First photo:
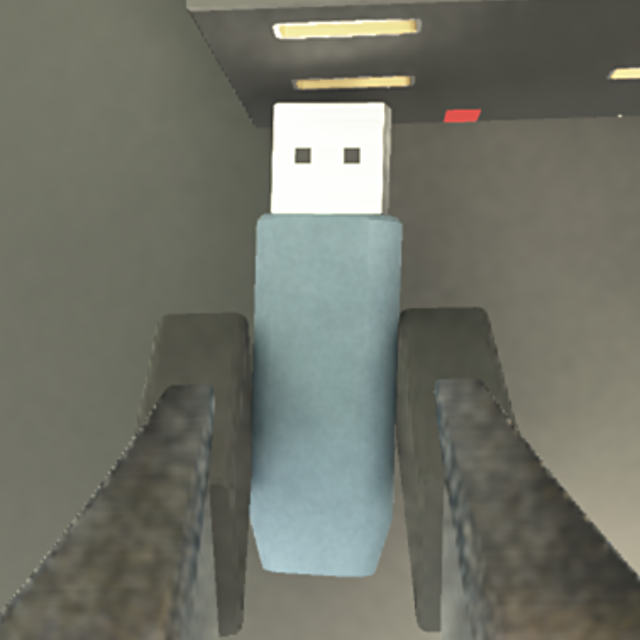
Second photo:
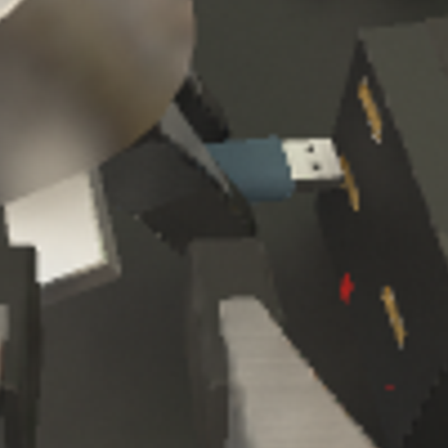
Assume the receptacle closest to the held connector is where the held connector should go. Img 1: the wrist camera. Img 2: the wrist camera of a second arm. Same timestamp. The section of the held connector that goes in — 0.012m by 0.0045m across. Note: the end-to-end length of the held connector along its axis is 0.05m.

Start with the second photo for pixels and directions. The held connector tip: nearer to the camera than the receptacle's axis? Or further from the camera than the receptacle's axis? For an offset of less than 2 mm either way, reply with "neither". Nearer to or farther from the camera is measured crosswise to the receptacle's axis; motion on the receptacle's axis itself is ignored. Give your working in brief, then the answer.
The second photo: tip at (336, 162), receptacle at (349, 181)
The first photo: tip at (333, 105), receptacle at (353, 82)
Let g be the gap along the axis, d the offset away from the second photo's camera, and s the offset downward in the second photo
s ≈ -4.6 mm
In the second photo it looks 2.2 mm out along the axis: 0.96 g + 0.3 d = 2.2
In the first photo it looks -2.2 mm across the axis (right is positive): -0.53 d + 0.85 s = -2.2
Solving: g = 3.3 mm, d = -3.2 mm
So: nearer
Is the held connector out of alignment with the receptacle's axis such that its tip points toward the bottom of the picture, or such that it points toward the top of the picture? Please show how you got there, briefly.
Tip at (336, 162)
20 mm back along its center line: (249, 171)
If it were straight, that would be at (250, 175)
The difference has a component of 4.1 px toward the top of the picture
At about 4.53 px/mm, that's 4.1 / 4.53 = 0.9 mm
Its tail end leans asin(0.9 / 20) = 3° that way, so its tip points toward the bottom of the picture
So: down
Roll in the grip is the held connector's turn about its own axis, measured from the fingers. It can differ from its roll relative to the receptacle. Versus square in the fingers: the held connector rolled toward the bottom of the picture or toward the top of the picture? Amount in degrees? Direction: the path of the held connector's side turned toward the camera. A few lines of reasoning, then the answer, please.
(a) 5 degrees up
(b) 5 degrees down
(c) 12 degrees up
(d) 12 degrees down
Across its tip, its midline runs from (329, 144) to (343, 181)
Square in the fingers, that would run from (330, 140) to (342, 185)
So it's rolled about 12° toward the top of the picture
So: c
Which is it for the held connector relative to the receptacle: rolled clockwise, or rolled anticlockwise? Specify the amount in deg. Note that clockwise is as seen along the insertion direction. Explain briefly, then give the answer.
Across its tip, its midline runs from (329, 144) to (343, 181)
Matched to the receptacle, that would run from (330, 141) to (342, 184)
So it's rolled about 10° anticlockwise
So: anticlockwise, 10 degrees
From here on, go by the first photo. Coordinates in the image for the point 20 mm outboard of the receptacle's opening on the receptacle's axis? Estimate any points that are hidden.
(357, 263)
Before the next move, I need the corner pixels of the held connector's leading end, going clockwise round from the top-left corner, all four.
(273, 102), (384, 101), (391, 108), (283, 109)
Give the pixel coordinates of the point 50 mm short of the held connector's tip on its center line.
(319, 568)
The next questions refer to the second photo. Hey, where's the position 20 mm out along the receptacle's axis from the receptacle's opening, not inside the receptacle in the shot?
(264, 193)
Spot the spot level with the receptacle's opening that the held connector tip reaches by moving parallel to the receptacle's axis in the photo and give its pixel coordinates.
(350, 160)
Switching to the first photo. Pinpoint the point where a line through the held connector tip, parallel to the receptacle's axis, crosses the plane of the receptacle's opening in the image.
(332, 74)
